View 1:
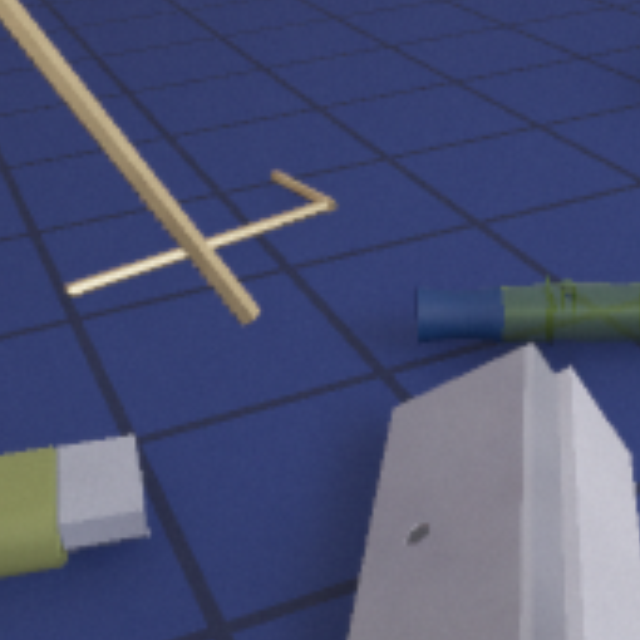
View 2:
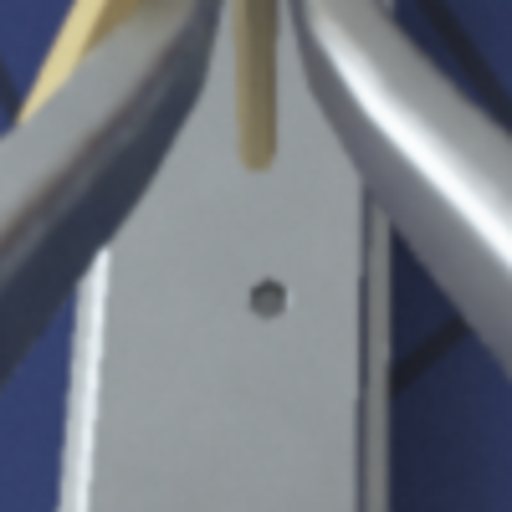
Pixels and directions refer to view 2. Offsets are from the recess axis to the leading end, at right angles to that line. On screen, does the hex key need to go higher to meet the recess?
No
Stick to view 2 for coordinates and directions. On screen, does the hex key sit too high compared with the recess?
Yes
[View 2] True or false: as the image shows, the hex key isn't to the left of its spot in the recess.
False
